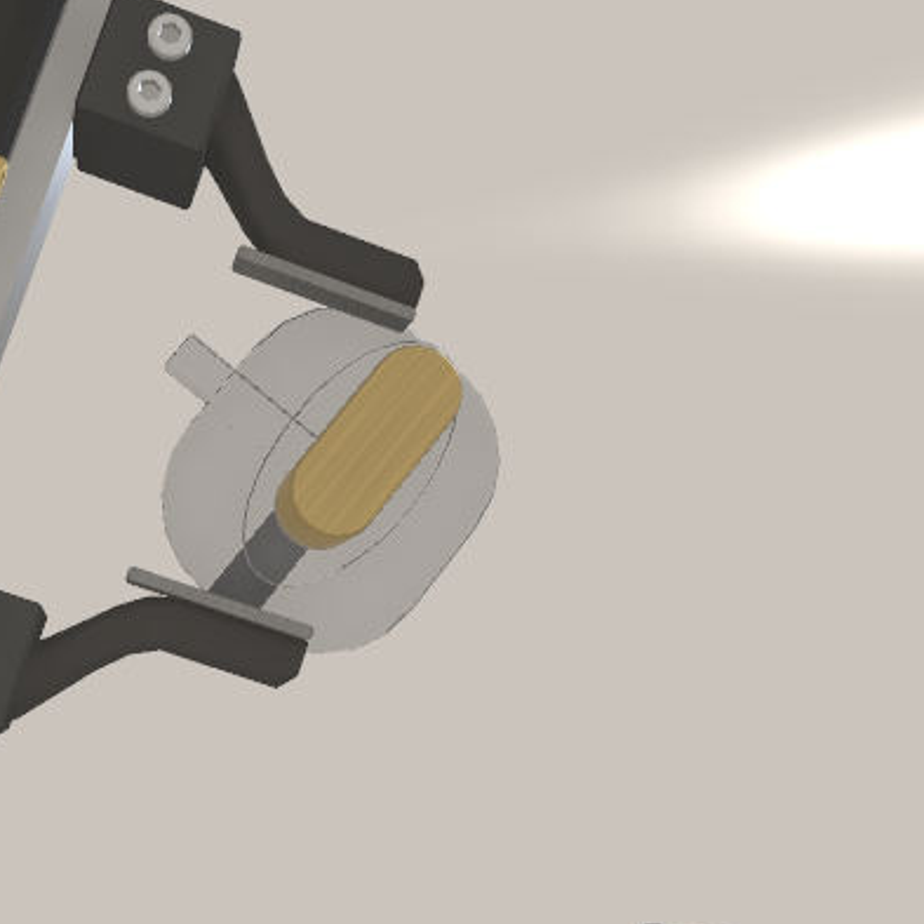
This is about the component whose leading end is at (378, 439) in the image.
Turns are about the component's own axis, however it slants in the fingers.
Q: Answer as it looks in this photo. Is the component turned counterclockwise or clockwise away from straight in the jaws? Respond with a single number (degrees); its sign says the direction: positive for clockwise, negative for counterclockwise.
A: 21
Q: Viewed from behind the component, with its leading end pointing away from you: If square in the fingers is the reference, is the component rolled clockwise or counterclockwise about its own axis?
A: Counterclockwise
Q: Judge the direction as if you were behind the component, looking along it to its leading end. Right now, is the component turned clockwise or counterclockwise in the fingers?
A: Counterclockwise
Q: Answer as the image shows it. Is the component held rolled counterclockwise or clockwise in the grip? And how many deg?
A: Clockwise, 21°
